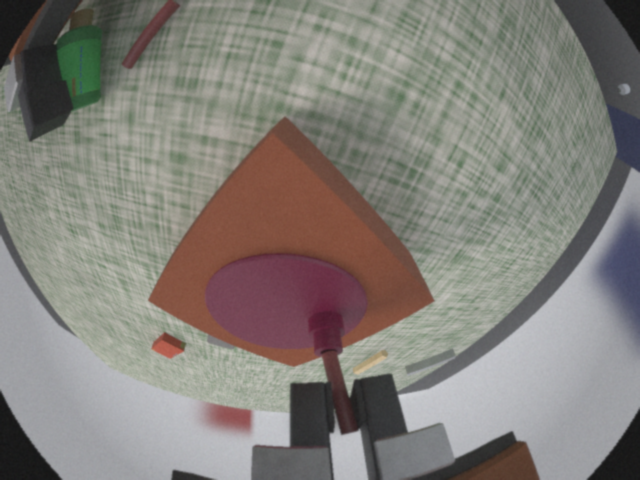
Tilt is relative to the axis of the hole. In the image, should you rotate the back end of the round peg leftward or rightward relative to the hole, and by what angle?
Leftward, 7°

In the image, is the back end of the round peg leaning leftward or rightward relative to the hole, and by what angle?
Rightward, 7°

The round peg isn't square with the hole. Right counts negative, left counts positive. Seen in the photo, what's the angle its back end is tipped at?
-7°
